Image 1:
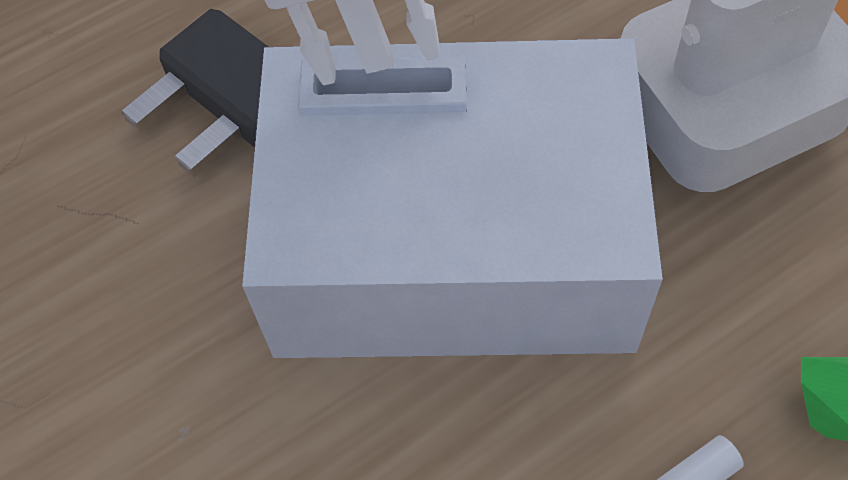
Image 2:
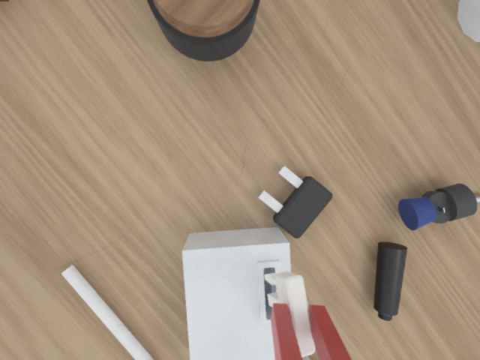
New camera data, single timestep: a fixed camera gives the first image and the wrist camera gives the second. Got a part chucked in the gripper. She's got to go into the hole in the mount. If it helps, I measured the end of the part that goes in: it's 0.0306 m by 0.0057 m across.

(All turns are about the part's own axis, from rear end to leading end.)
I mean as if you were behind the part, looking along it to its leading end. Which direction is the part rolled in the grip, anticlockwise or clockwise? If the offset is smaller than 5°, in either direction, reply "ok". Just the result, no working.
Anticlockwise
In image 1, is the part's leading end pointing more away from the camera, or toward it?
Away
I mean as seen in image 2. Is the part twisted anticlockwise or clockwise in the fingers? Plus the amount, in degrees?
Anticlockwise, 12°
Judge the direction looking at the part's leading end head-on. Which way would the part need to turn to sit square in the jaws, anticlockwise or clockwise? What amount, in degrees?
Anticlockwise, 12°
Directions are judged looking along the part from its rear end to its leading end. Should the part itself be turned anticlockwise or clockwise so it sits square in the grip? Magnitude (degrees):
Clockwise, 12°
